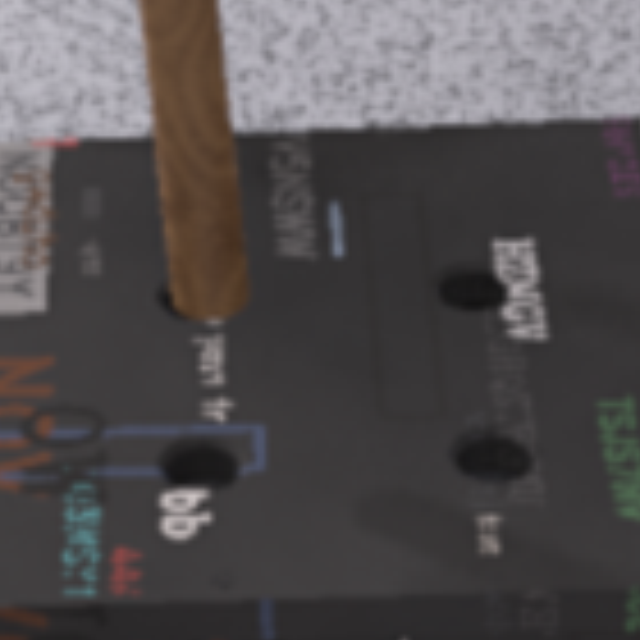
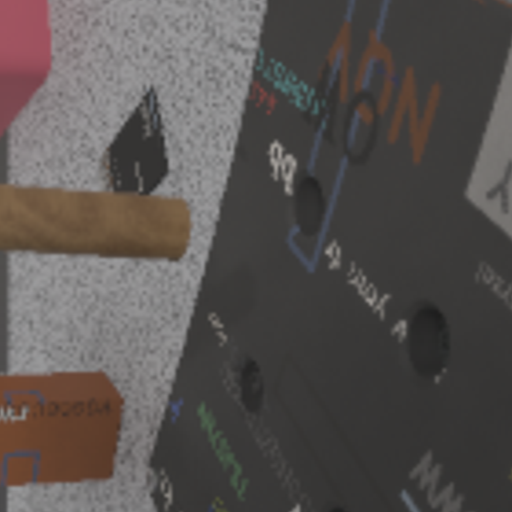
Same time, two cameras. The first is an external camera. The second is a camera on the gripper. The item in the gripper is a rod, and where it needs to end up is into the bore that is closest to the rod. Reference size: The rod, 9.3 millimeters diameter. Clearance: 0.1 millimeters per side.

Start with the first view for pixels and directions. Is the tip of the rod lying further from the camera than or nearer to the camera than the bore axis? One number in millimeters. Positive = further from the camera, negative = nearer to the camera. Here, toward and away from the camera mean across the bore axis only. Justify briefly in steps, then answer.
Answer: The first view: tip at [211, 297], bore at [202, 463]
The second view: tip at [177, 229], bore at [304, 206]
Let g be the gap along the axis, d the offset away from the first view's camera, and s the offset to the right in the first view
s ≈ 2.0 mm
In the first view it looks 20.2 mm out along the axis: 0.79 g + 0.62 d = 20.2
In the second view it looks 18.7 mm out along the axis: 0.85 g - 0.46 d + 0.25 s = 18.7
Solving: g = 23.1 mm, d = 3.1 mm
Answer: 3.1

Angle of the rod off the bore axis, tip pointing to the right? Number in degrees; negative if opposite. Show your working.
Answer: Tip at [211, 297]
30 mm back along its center line: [189, 93]
If it were straight, that would be at [202, 88]
The difference has a component of 13.7 px to the left
At about 8.56 px/mm, that's 13.7 / 8.56 = 1.6 mm
Its rear end leans asin(1.6 / 30) = 3° that way, so its tip points to the right
Answer: 3
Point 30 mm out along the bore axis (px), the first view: [193, 266]
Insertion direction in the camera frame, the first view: [0.08, 0.83, 0.56]
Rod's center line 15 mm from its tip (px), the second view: [82, 223]
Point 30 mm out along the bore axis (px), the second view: [129, 206]
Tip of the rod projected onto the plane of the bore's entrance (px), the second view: [310, 228]
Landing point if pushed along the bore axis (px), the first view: [218, 446]

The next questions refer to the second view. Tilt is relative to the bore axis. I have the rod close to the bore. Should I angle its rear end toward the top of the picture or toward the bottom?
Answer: Bottom

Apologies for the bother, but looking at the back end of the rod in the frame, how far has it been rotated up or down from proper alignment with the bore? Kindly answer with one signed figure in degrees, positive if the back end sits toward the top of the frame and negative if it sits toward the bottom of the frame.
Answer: +3°
